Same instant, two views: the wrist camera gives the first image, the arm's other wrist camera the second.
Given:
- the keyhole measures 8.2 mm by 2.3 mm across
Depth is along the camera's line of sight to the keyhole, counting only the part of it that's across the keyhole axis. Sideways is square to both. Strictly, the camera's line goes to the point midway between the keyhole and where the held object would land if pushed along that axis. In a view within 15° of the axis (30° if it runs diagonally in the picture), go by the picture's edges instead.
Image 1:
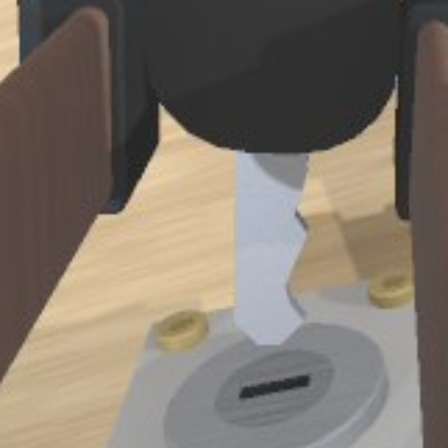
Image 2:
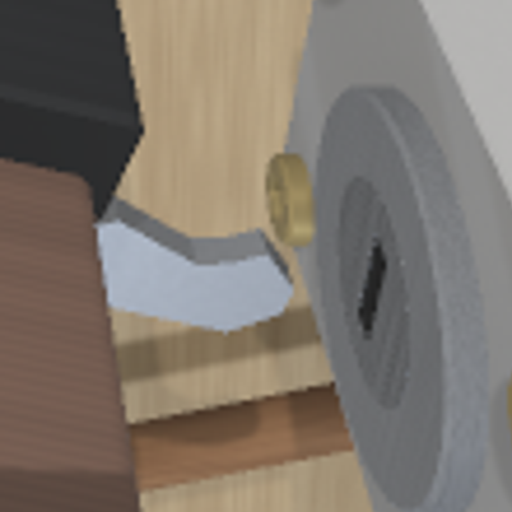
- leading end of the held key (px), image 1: [269, 340]
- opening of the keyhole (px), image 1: [274, 386]
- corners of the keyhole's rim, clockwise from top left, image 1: [241, 387], [310, 373], [309, 386], [238, 400]
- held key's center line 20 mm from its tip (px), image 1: [273, 175]
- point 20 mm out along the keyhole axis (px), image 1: [233, 233]
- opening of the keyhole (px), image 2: [372, 289]
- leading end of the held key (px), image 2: [284, 288]
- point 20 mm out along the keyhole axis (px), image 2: [87, 285]
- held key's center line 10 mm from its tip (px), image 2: [147, 258]
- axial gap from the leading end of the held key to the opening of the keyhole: 0.66 cm
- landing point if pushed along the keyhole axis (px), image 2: [378, 289]
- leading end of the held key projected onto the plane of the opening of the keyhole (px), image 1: [283, 389]
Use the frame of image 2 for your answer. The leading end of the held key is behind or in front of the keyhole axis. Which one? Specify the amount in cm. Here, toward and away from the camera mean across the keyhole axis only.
0.13 cm in front
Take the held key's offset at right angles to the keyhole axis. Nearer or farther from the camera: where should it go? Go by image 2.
farther
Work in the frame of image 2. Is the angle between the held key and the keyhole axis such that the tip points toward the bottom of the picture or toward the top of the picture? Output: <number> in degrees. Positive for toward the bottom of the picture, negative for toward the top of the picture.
+9
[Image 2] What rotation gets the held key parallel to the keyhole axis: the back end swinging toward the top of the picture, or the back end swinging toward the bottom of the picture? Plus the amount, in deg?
9° down
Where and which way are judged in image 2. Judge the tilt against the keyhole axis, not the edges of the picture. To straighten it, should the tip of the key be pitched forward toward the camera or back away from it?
The tip should be pitched forward toward the camera.
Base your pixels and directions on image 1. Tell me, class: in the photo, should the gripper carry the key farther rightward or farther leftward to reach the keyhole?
It should carry it farther leftward.
